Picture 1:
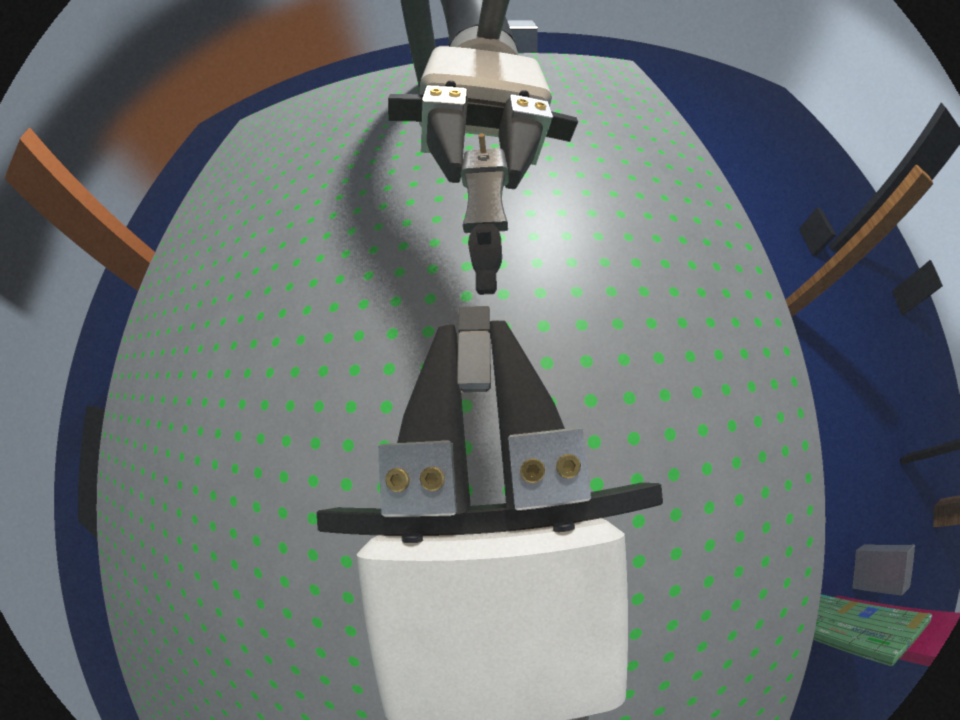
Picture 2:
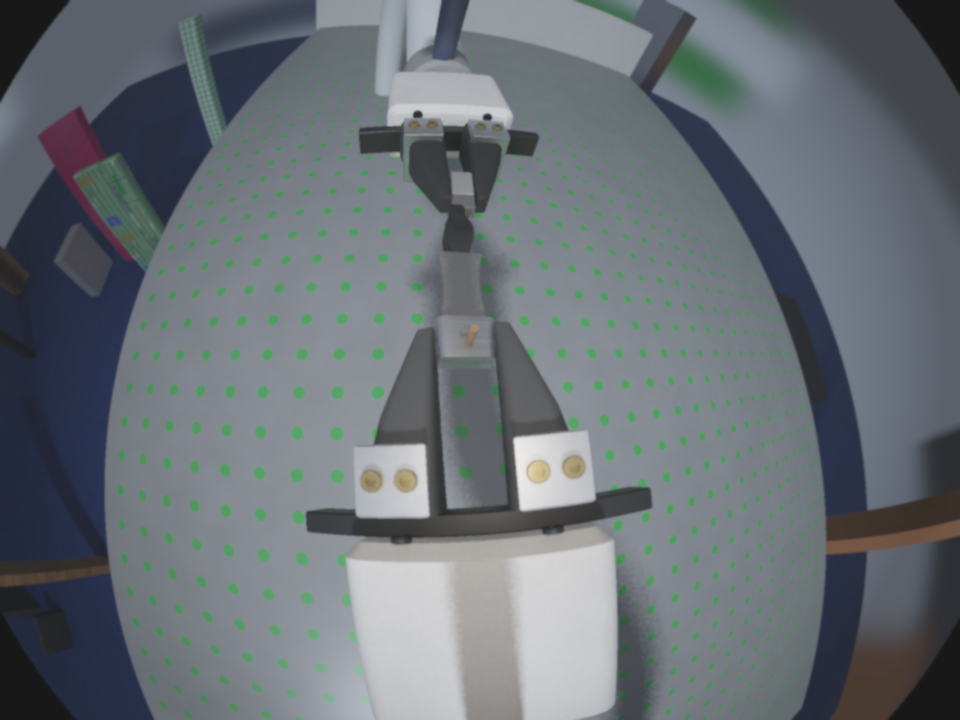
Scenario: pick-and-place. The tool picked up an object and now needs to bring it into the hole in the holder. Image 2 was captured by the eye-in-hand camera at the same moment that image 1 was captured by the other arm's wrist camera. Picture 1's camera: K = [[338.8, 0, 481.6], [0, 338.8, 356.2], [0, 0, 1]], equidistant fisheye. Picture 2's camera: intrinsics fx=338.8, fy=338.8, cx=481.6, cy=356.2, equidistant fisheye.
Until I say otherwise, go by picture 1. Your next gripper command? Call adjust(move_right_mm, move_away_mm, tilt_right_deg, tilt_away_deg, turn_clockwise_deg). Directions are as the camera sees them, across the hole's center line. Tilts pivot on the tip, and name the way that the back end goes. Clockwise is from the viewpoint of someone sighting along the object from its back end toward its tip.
adjust(-3.3, 5.6, 0, 0, -2)
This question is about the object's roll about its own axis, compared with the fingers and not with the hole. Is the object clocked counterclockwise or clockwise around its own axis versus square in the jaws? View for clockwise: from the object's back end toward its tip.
Clockwise
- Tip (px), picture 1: (486, 292)
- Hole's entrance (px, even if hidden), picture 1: (474, 310)
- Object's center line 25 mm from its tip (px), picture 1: (485, 225)
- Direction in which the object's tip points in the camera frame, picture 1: [0.00, 0.94, -0.33]
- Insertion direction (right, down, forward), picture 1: [0.00, 0.94, -0.33]
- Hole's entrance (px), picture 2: (463, 212)
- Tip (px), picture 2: (456, 207)
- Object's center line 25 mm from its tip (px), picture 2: (459, 258)
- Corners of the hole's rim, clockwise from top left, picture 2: (455, 208), (472, 209), (470, 216), (454, 215)
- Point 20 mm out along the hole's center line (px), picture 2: (466, 251)
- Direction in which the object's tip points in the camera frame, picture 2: [-0.08, -0.92, 0.37]
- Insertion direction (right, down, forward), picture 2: [-0.08, -0.92, 0.37]
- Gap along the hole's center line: 3.0 mm
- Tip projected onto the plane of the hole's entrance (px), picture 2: (455, 201)
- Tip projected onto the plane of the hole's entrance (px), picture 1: (486, 301)
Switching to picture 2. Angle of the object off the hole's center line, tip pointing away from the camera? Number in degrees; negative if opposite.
0
